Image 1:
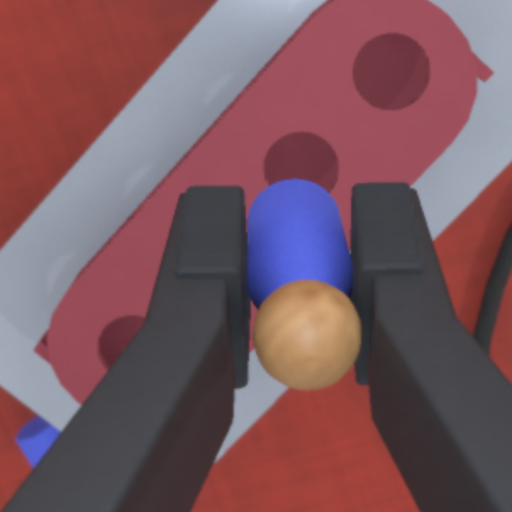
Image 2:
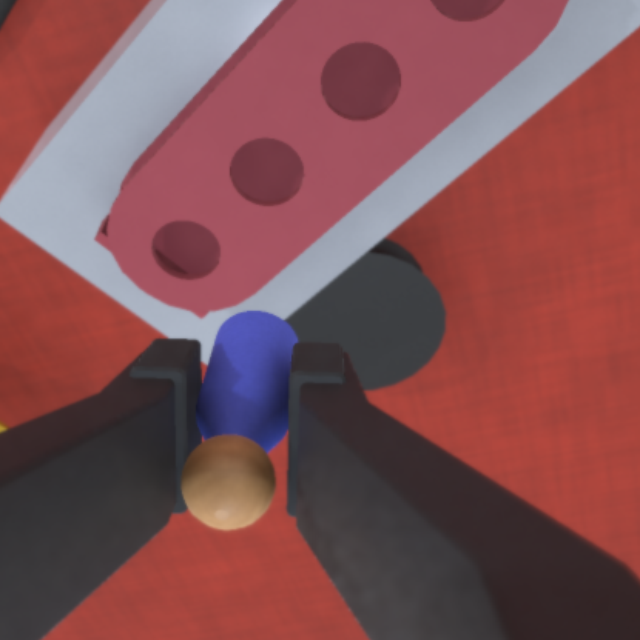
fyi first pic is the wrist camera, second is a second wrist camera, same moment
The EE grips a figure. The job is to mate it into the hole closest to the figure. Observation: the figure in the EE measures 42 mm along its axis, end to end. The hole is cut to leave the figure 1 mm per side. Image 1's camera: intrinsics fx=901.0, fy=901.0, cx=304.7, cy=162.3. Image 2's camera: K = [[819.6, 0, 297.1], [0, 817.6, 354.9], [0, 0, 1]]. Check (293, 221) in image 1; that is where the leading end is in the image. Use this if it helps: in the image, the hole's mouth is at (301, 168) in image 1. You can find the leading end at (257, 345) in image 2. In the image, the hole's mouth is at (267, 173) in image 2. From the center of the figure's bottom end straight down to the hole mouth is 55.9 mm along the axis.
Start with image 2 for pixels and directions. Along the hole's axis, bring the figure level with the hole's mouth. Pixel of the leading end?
(274, 194)
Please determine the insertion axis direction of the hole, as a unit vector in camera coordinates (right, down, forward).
[0.03, -0.63, 0.78]
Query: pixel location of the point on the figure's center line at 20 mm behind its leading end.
(242, 414)
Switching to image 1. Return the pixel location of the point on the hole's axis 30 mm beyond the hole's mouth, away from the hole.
(302, 207)
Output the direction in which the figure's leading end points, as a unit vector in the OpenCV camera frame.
[-0.06, -0.33, 0.94]
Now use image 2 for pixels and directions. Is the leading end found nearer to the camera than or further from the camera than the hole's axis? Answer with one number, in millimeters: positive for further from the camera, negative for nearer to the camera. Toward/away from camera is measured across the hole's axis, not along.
+5.3
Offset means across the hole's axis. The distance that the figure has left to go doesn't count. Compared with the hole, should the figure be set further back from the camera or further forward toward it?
Further forward
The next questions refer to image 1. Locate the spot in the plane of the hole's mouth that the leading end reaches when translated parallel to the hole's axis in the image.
(293, 144)
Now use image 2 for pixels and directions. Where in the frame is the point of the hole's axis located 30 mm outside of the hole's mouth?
(257, 242)
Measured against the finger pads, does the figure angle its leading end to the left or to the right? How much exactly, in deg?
3° right
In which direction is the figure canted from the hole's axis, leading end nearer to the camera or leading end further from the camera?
further
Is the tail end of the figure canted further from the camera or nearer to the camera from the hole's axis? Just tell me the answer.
nearer
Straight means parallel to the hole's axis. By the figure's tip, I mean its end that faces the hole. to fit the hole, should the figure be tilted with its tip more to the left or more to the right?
left
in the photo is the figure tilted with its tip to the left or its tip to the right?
right
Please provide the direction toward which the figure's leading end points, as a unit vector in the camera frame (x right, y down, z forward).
[0.07, -0.55, 0.83]
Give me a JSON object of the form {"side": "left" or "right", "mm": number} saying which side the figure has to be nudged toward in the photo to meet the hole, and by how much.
{"side": "left", "mm": 2.2}
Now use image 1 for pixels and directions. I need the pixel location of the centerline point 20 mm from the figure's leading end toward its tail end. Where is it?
(300, 277)
